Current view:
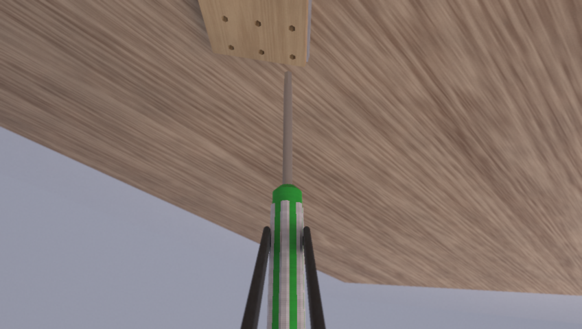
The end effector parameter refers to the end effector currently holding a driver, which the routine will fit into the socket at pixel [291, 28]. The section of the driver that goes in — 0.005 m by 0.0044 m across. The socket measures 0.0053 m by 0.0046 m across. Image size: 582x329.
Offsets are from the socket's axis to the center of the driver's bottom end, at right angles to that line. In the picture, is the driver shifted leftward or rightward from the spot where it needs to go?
It's shifted rightward.
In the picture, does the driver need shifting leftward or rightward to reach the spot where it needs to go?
It needs shifting leftward.
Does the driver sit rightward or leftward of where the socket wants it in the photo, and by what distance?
Rightward, 7.0 mm
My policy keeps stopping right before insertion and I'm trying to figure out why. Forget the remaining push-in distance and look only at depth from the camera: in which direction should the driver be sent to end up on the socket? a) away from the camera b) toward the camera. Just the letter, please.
a
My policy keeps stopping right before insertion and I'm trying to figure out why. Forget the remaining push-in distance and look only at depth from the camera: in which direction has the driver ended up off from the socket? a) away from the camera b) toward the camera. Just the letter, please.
b
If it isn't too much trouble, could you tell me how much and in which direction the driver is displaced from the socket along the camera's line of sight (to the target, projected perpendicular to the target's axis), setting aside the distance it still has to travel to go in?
5.5 mm toward the camera
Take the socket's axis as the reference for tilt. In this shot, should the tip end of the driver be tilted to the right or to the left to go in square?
It should be tilted to the right.
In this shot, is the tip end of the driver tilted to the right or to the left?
It's tilted to the left.
